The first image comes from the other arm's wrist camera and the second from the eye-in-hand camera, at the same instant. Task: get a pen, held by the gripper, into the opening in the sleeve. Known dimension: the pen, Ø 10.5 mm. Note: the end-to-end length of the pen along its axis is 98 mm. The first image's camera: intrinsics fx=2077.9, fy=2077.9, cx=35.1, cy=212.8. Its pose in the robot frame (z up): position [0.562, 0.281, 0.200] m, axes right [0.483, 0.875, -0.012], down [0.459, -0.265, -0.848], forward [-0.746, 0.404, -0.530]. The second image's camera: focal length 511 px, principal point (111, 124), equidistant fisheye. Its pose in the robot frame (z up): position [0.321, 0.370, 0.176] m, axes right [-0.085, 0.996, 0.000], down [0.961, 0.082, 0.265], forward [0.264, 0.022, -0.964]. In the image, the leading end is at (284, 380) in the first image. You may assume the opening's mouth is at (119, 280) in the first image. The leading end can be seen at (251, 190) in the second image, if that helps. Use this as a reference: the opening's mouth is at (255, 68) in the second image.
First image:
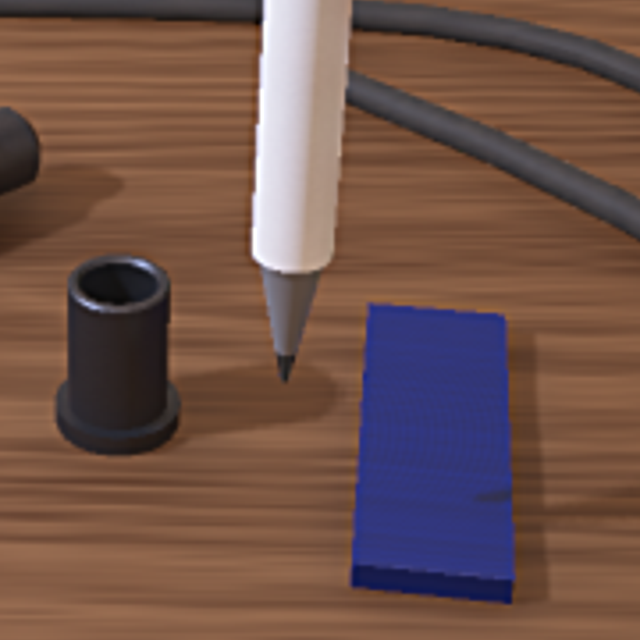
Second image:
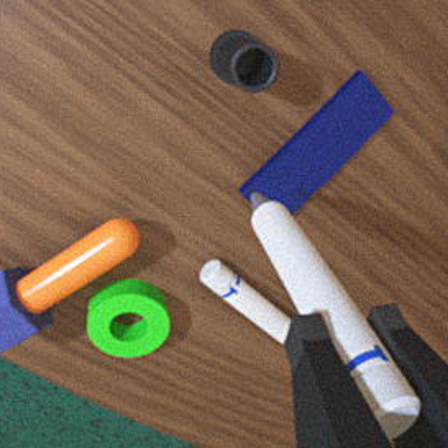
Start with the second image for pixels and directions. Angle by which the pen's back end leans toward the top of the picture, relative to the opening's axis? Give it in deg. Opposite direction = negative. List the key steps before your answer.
Leading end at (251, 190)
50 mm back along its center line: (304, 272)
If it were straight, that would be at (304, 272)
The difference has a component of 0.0 px toward the top of the picture
At about 3.73 px/mm, that's 0.0 / 3.73 = 0.0 mm
Its back end leans asin(0.0 / 50) = 0° that way
Final answer: 0

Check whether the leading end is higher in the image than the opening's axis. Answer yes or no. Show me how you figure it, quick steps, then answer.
Leading end at (251, 190), opening at (255, 68)
Gap along the axis ≈ 4.6 mm
Pushed straight in, it lands at (247, 184)
Its miss has a component of 117.1 px toward the bottom of the picture
Scale that way ≈ 3.08 px/mm
Offset = 117.1 / 3.08 = 38.0 mm
Final answer: no
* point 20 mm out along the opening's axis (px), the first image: (120, 166)
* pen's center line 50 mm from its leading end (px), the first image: (305, 53)
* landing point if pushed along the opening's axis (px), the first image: (282, 407)

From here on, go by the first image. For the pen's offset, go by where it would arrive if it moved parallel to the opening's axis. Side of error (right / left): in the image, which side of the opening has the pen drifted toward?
Right

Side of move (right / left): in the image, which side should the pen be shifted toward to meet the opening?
Left

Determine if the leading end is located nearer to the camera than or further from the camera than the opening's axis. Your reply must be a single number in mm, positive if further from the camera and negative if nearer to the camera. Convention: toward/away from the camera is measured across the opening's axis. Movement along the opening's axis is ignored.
-29.5

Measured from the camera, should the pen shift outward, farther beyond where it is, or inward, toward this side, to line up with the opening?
Outward
